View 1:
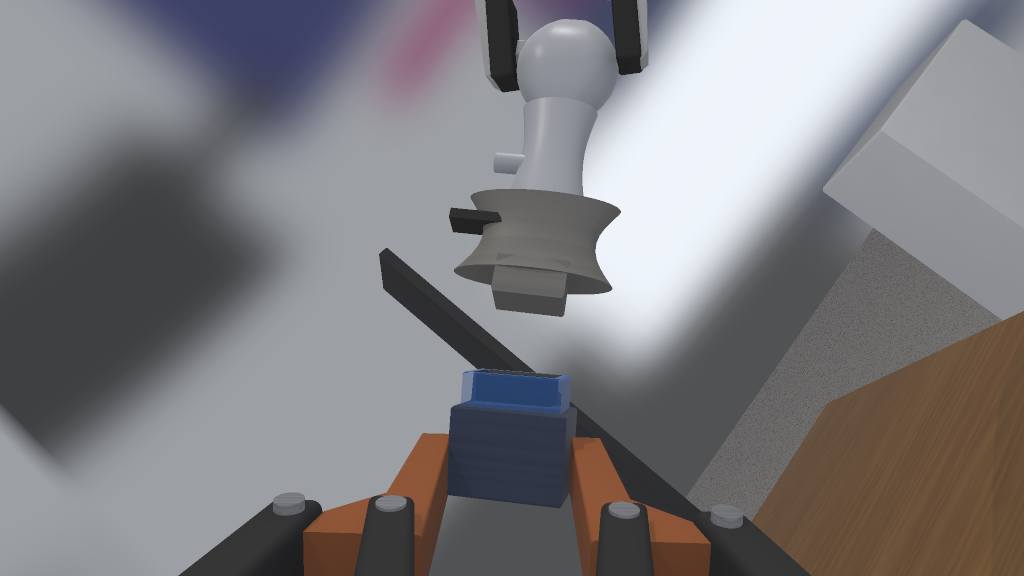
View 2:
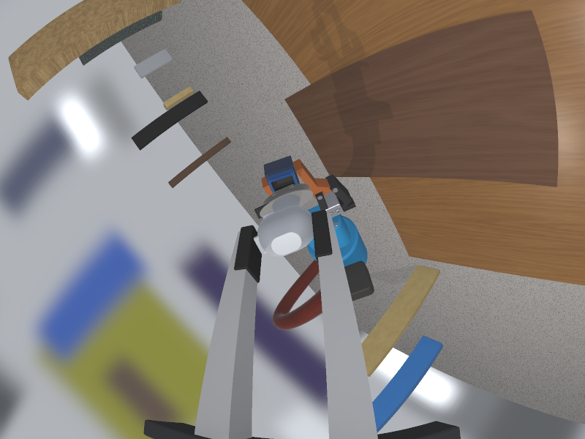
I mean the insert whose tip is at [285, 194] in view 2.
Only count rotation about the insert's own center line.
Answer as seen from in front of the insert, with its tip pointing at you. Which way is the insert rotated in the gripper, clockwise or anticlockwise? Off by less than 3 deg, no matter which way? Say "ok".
Clockwise
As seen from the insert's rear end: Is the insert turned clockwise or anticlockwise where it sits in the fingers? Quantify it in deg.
Anticlockwise, 9 deg
